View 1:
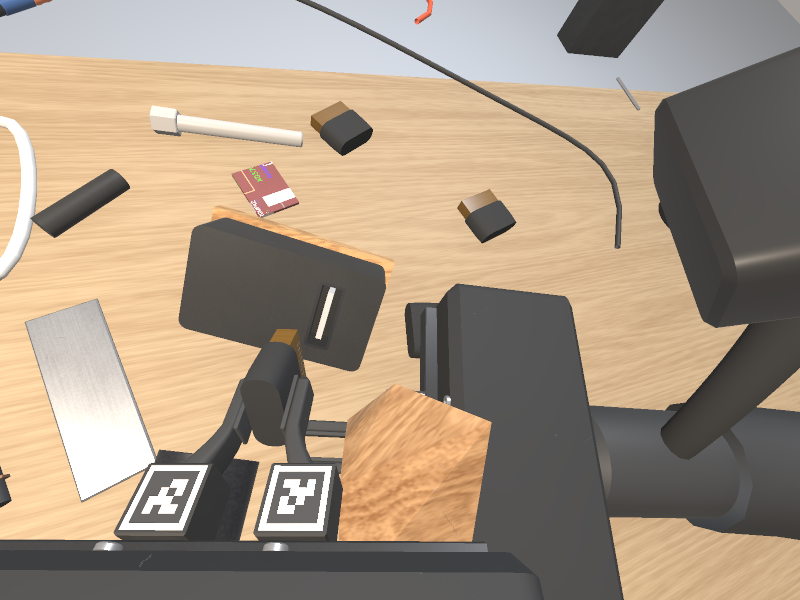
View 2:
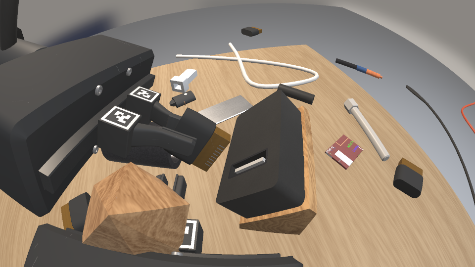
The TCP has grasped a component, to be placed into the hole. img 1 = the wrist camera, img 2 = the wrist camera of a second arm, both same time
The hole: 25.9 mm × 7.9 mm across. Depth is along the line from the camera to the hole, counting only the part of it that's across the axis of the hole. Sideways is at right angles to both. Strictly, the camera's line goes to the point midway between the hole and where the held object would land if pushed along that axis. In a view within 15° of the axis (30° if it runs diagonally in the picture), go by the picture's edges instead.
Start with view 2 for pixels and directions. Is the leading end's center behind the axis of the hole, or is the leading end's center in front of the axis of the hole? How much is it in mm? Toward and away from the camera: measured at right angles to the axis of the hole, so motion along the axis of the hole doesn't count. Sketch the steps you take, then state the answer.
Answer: View 2: leading end at [218, 154], hole at [247, 164]
View 1: leading end at [293, 356], hole at [324, 317]
Let g be the gap along the axis, d the offset away from view 2's camera, and s the offset downward in view 2
s ≈ 4.7 mm
In view 2 it looks 16.7 mm out along the axis: 0.84 g + 0.54 d - 0.01 s = 16.7
In view 1 it looks -5.8 mm across the axis (right is positive): -0.62 d + 0.79 s = -5.8
Solving: g = 10.1 mm, d = 15.3 mm
So: 15.3 mm behind
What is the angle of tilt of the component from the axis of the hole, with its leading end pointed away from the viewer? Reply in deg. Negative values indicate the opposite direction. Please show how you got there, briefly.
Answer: If it were straight, the component would be seen about 66° from end-on
It's seen about 76° from end-on
Its rear end leans 76 - 66 = 10° away from the viewer, so its leading end points toward the viewer
So: -10
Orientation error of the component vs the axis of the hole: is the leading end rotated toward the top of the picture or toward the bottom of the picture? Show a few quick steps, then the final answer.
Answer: Leading end at [218, 154]
20 mm back along its center line: [188, 136]
If it were straight, that would be at [191, 134]
The difference has a component of 4.0 px toward the bottom of the picture
At about 1.81 px/mm, that's 4.0 / 1.81 = 2.2 mm
Its rear end leans asin(2.2 / 20) = 6° that way, so its leading end points toward the top of the picture
So: up
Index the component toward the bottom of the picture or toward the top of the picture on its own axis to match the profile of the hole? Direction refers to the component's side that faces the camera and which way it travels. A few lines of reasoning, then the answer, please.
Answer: Across its leading end, its midline runs from [207, 168] to [230, 138]
Matched to the hole, that would run from [208, 163] to [229, 143]
So it's rolled about 19° toward the top of the picture
So: down
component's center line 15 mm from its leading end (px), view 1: [280, 384]
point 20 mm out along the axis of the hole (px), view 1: [316, 339]
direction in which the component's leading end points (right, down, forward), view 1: [0.04, -0.50, 0.87]
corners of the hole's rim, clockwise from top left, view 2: [232, 165], [266, 149], [265, 162], [229, 177]
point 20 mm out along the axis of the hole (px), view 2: [219, 143]
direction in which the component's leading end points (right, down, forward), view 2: [0.82, 0.50, 0.27]
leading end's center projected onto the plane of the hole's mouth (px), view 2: [230, 162]
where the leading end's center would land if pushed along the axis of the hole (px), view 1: [298, 344]
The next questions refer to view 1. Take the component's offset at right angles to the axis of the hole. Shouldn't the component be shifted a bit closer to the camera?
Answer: Yes
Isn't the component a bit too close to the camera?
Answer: No
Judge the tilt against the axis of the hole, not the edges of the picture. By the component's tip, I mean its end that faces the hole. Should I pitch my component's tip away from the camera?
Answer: Yes.
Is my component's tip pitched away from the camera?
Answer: No.
